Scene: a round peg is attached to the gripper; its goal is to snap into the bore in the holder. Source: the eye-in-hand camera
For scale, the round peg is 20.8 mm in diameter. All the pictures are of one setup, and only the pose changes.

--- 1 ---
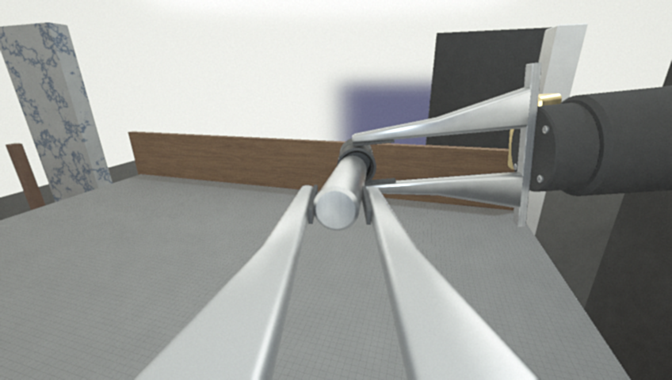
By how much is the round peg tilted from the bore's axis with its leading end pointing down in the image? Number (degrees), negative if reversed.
3.0
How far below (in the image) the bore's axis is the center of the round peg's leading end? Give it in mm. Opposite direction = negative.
0

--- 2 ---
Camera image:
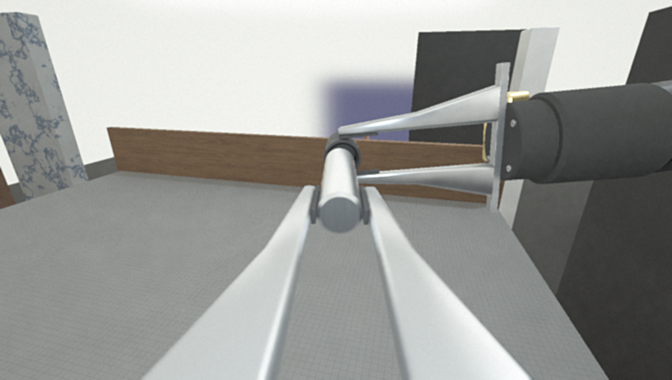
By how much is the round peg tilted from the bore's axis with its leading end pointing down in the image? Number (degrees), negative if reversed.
-1.4
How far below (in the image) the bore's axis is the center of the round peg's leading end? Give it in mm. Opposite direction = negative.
-2

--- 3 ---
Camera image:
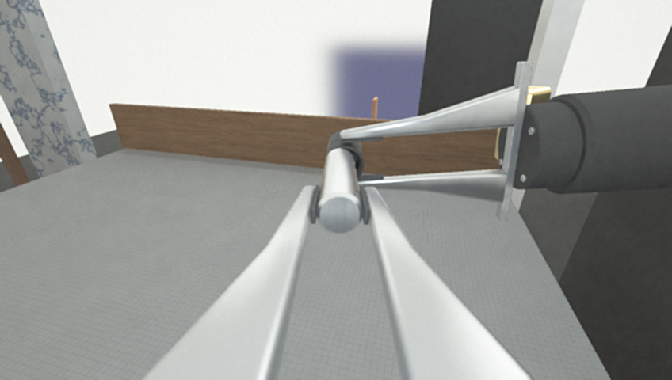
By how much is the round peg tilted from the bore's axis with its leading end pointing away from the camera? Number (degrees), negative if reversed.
4.3
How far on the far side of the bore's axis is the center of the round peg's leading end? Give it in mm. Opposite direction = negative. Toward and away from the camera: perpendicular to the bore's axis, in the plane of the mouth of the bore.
-4

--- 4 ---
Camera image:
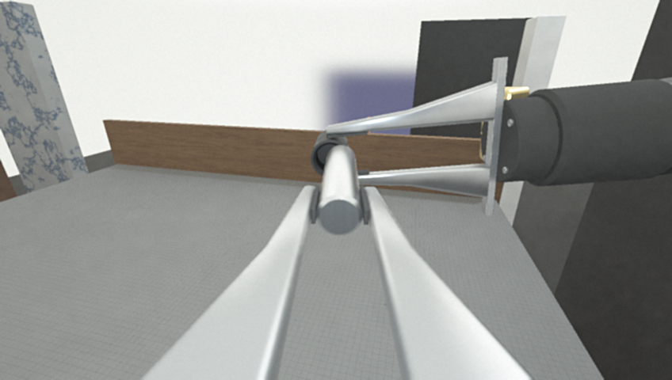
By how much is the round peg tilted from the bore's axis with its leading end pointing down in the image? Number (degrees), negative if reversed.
-1.9
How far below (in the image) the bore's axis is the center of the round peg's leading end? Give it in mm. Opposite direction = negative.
-3

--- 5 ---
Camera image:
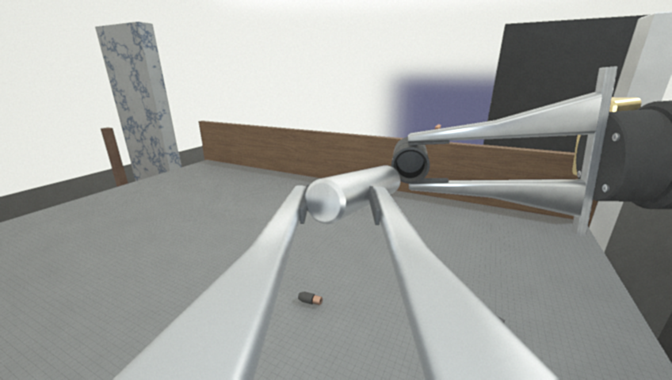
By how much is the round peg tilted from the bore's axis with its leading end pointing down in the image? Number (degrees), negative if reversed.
9.2
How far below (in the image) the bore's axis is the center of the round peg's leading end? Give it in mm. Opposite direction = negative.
5

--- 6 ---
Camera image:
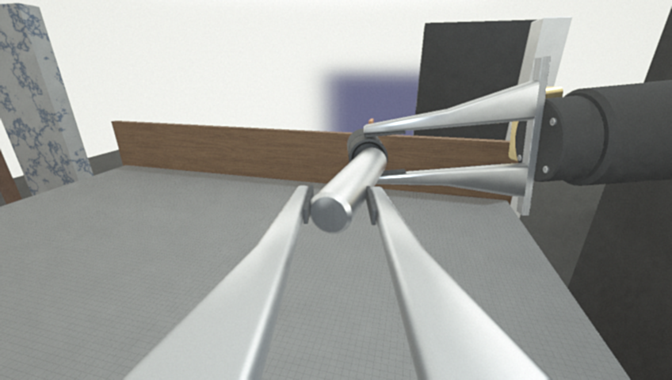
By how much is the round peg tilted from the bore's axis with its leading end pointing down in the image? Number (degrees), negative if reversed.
-1.2
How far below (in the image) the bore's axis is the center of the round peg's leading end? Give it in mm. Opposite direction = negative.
-1

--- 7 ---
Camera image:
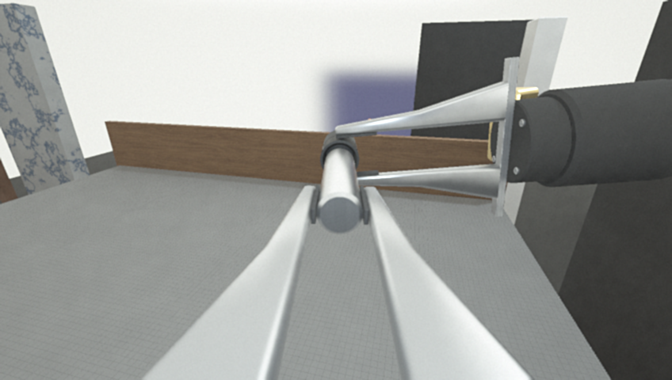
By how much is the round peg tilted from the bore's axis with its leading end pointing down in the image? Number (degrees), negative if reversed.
0.0
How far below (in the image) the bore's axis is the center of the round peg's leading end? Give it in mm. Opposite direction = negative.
0
